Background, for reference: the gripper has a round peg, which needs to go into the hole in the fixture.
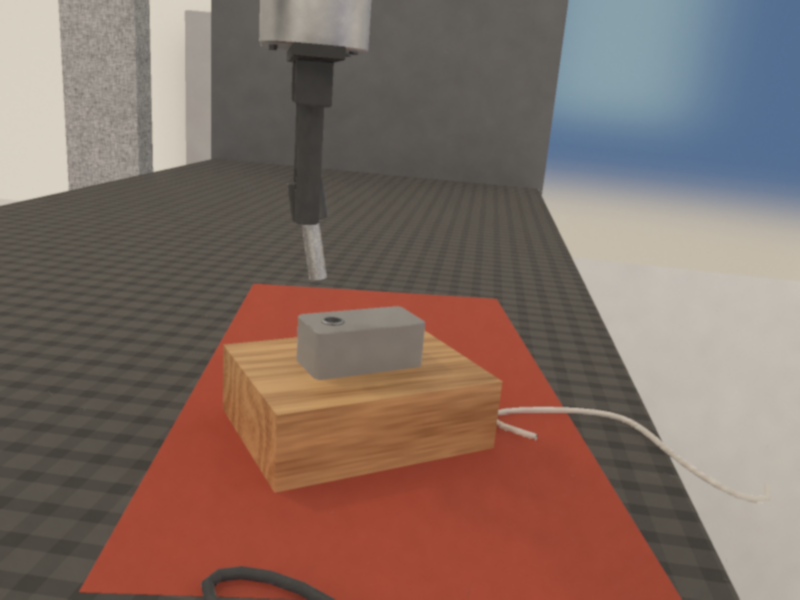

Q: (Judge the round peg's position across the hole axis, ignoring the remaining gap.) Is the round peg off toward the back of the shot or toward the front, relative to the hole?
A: Toward the front
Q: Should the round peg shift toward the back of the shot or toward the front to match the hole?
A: Toward the back
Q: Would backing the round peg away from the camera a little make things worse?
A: No
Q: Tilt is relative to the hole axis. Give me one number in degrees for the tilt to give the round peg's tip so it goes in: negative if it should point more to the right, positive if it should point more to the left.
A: +11°
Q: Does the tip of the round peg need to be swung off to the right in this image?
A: No.
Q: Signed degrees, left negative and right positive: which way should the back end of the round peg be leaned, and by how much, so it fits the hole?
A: +11°
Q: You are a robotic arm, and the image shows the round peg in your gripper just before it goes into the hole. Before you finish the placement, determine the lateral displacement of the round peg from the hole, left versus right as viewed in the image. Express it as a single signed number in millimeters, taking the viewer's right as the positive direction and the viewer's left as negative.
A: -9.9 mm
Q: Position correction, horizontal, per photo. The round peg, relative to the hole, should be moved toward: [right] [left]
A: Right
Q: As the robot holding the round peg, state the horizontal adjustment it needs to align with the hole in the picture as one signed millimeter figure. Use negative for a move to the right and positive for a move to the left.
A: -9.9 mm
